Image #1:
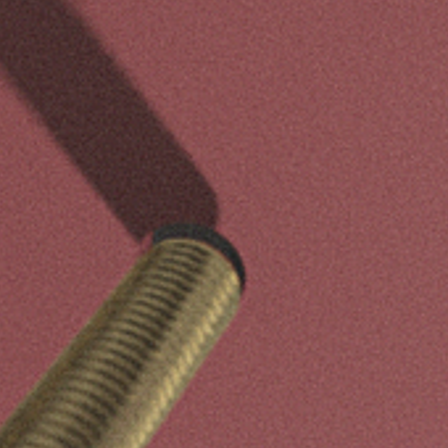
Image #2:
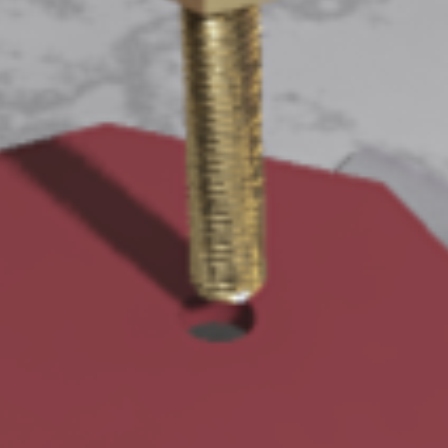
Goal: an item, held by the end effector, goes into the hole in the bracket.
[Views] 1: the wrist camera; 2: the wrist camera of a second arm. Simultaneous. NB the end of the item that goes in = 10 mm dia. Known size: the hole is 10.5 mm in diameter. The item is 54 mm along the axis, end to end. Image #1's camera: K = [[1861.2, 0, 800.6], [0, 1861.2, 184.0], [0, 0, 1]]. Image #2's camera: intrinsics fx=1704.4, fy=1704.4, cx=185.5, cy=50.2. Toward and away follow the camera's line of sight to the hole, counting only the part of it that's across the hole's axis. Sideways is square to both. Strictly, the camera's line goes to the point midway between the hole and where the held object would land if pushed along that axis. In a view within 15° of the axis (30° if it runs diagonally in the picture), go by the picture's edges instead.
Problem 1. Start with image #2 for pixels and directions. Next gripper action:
Swing the item's back end 4° right, pivoting on its tip. Move the item 1.2 mm left and 1.7 mm toward the camera. Then slide it straight in.
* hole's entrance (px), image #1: (190, 271)
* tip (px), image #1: (189, 283)
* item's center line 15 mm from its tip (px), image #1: (128, 365)
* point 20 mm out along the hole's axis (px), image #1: (125, 379)
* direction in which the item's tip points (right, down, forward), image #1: [0.05, -0.41, 0.91]
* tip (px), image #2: (228, 278)
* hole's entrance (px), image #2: (217, 316)
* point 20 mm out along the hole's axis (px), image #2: (224, 196)
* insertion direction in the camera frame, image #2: [-0.03, 0.84, 0.54]
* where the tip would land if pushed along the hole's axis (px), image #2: (226, 308)
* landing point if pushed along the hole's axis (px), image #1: (204, 258)
